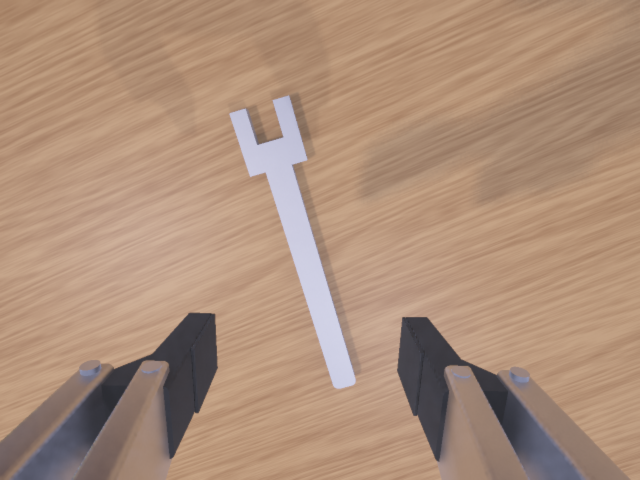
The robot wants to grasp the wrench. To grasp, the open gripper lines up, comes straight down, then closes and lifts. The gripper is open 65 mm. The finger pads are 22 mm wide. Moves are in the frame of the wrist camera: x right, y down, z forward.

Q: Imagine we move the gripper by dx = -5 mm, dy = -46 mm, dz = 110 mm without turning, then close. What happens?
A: The fingers miss it, and close on air.

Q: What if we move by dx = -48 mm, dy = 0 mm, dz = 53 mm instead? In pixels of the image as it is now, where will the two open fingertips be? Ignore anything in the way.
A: [150, 312] and [281, 314]

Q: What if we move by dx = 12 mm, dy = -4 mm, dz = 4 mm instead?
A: [251, 327] and [428, 331]
